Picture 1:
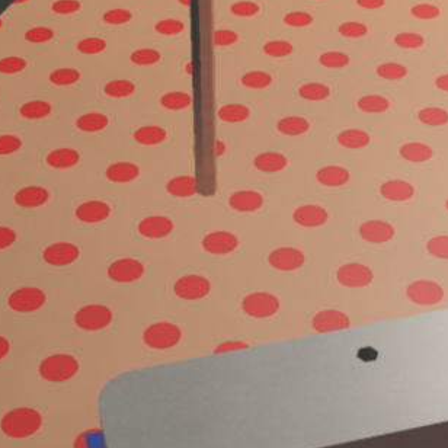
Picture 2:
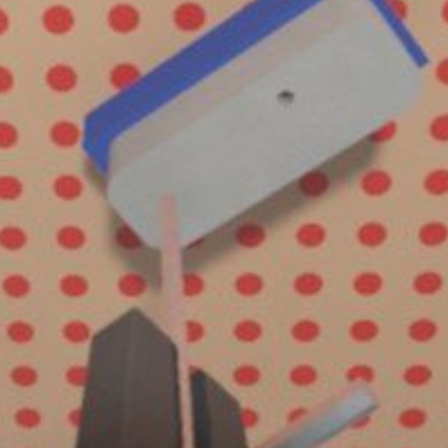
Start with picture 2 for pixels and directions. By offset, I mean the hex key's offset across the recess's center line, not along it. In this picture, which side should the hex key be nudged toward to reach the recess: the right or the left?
It should be nudged toward the right.

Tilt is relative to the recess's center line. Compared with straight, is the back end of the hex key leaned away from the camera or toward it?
Toward the camera

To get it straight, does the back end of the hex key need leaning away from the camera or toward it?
Away from the camera

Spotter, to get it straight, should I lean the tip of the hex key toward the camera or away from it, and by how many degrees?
Toward the camera, 5.4°
